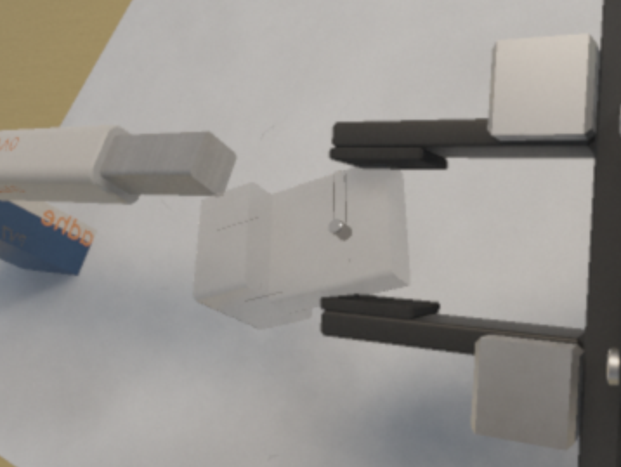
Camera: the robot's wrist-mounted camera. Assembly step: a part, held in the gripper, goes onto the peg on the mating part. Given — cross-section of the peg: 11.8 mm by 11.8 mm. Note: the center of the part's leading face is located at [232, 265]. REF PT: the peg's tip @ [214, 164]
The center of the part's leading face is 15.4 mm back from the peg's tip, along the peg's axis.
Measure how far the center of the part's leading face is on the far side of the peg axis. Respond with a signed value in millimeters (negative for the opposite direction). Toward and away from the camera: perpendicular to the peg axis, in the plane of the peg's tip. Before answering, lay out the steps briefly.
Leading end at [232, 265], peg at [214, 164]
Gap along the axis ≈ 15.4 mm
Pushed straight on, it lands at [179, 260]
Its miss has a component of 32.0 px nearer to the camera
Scale that way ≈ 3.24 px/mm
Offset = 32.0 / 3.24 = 9.9 mm
So: -9.9
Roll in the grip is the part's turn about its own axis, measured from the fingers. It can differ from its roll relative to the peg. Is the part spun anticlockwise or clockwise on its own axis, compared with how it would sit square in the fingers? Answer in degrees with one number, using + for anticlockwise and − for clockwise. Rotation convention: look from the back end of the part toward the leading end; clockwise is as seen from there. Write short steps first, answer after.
Across its leading end, its midline runs from [229, 317] to [235, 218]
Square in the fingers, that would run from [242, 319] to [223, 213]
So it's rolled about 21° clockwise
So: -21
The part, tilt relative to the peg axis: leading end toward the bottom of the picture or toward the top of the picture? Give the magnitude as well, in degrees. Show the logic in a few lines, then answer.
Leading end at [232, 265]
30 mm back along its center line: [358, 230]
If it were straight, that would be at [356, 277]
The difference has a component of 46.1 px toward the top of the picture
At about 5.37 px/mm, that's 46.1 / 5.37 = 8.6 mm
Its back end leans asin(8.6 / 30) = 17° that way, so its leading end points toward the bottom of the picture
So: Down, 17°
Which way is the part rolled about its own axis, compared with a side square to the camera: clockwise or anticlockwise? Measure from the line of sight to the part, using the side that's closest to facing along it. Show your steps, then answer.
Across its leading end, its midline runs from [229, 317] to [235, 218]
Square to the camera, that would run from [247, 317] to [218, 213]
So it's rolled about 30° clockwise
So: Clockwise
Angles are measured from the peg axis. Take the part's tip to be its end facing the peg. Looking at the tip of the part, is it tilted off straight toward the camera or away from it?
Toward
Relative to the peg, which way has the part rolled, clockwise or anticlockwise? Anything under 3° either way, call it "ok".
ok
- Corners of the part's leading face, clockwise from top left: [200, 196], [266, 237], [263, 331], [190, 300]
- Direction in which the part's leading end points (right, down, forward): [-0.88, 0.24, 0.41]
